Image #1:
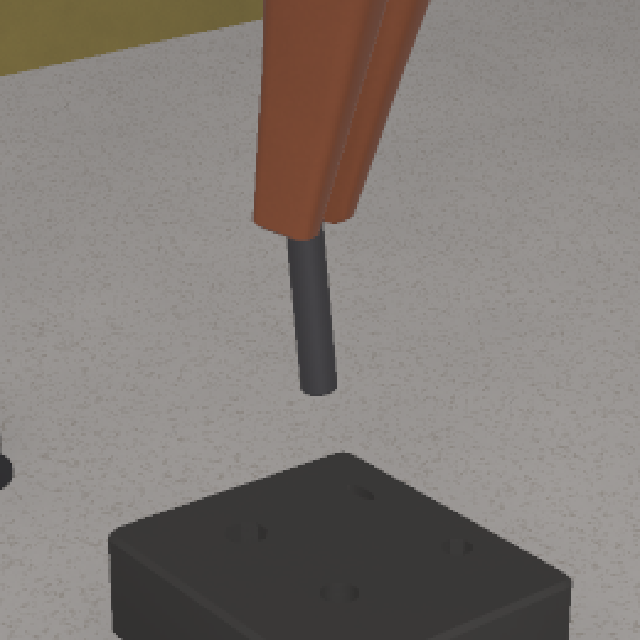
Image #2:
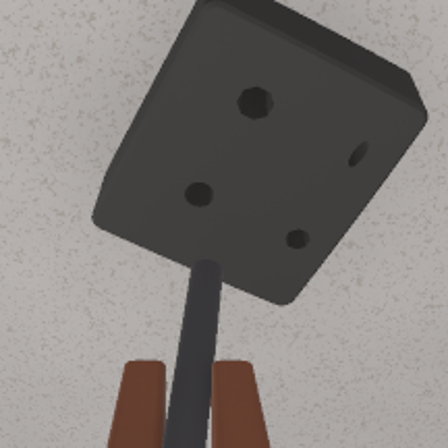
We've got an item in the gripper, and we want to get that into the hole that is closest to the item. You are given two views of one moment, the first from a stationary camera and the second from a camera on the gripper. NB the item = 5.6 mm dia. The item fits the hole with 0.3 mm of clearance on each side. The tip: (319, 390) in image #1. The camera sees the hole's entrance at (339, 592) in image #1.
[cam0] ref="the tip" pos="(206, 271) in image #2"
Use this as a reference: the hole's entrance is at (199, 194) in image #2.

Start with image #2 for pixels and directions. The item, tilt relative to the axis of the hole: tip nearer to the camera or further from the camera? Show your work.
If it were straight, the item would be seen about 39° from end-on
It's seen about 34° from end-on
Its tail end leans 39 - 34 = 5° nearer to the camera, so its tip points further from the camera
So: further
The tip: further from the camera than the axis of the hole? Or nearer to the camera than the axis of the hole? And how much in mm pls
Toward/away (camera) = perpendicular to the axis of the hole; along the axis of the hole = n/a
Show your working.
Image #2: tip at (206, 271), hole at (199, 194)
Image #1: tip at (319, 390), hole at (339, 592)
Let g be the gap along the axis, d the offset away from image #2's camera, and s the offset to the right in image #2
s ≈ 2.9 mm
In image #2 it looks 13.1 mm out along the axis: 0.55 g + 0.83 d - 0.01 s = 13.1
In image #1 it looks 30.4 mm out along the axis: 0.87 g - 0.24 d + 0.44 s = 30.4
Solving: g = 32.0 mm, d = -5.4 mm
So: 5.4 mm nearer
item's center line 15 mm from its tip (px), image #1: (310, 296)
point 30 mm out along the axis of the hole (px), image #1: (342, 417)
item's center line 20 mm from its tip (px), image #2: (197, 343)
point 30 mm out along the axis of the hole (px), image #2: (188, 286)
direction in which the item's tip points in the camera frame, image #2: [0.09, -0.38, 0.92]
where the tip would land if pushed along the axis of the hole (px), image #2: (215, 174)
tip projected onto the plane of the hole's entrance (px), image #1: (317, 576)
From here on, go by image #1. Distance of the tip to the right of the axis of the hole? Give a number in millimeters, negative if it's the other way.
-3.4
